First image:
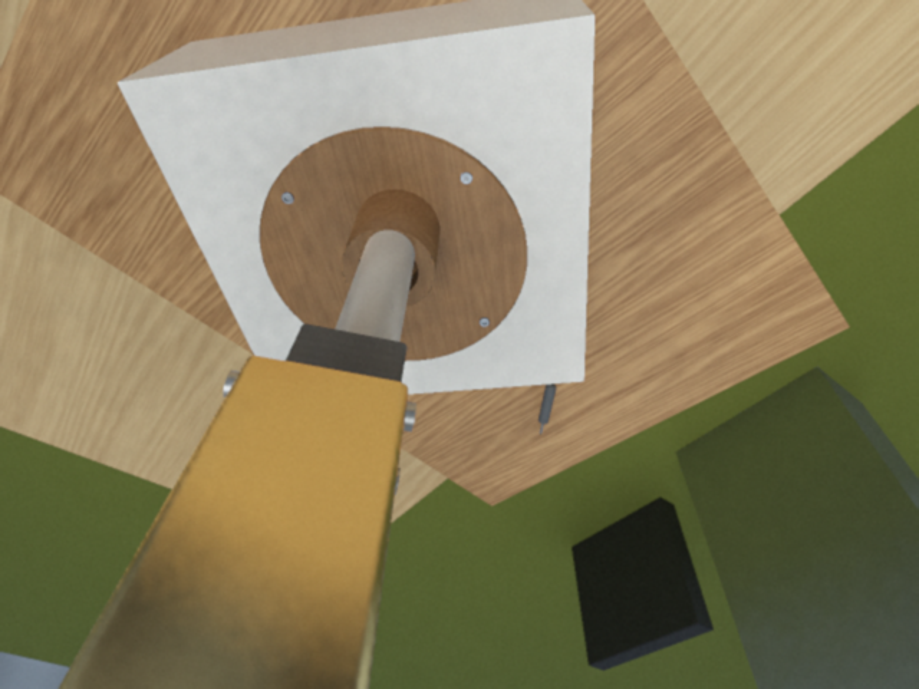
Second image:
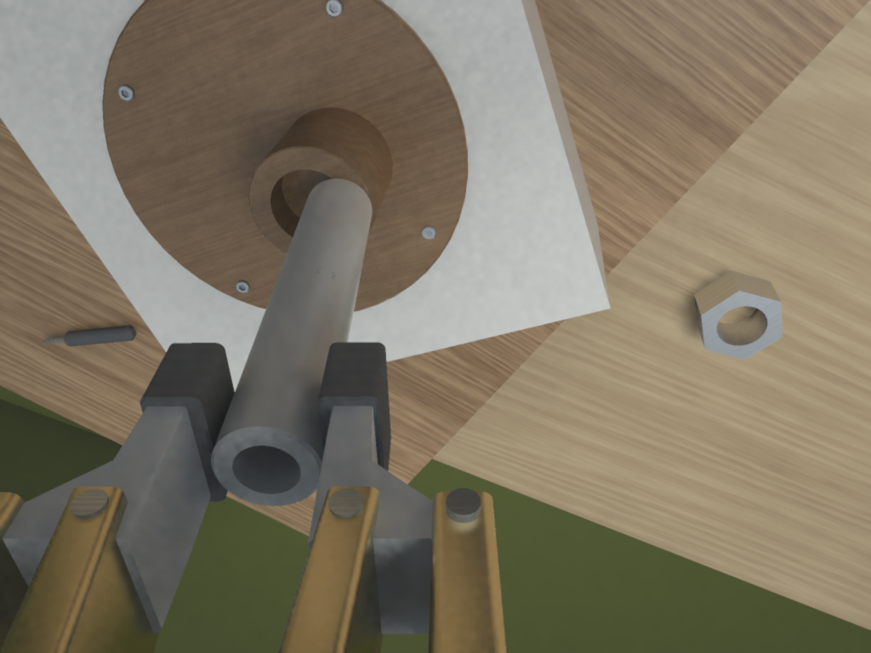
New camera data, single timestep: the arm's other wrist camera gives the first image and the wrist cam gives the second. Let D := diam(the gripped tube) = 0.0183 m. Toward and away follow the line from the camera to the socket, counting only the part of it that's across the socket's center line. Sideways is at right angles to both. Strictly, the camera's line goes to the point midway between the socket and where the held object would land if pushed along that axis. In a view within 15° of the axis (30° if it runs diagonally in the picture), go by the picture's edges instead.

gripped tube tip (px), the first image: (389, 253)
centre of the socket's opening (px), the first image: (388, 271)
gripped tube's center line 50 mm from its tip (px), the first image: (370, 326)
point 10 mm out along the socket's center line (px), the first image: (385, 286)
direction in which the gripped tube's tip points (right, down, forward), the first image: [0.01, -0.57, 0.82]
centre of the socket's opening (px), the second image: (310, 208)
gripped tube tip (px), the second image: (339, 209)
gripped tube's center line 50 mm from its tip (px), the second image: (312, 306)
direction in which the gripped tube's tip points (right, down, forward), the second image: [0.01, -0.57, 0.82]
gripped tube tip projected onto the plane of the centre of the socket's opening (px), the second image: (340, 207)
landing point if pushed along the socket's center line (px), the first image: (390, 252)
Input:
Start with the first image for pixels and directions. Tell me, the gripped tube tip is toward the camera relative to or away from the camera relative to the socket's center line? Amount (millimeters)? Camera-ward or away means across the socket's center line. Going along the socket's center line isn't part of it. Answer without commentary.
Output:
toward, 8.5 mm
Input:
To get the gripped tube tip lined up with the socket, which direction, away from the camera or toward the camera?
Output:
away
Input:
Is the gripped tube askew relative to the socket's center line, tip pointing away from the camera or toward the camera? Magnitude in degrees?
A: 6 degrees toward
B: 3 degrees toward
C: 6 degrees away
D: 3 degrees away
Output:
C
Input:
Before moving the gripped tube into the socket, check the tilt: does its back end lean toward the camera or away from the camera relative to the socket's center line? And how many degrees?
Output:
toward, 6 degrees
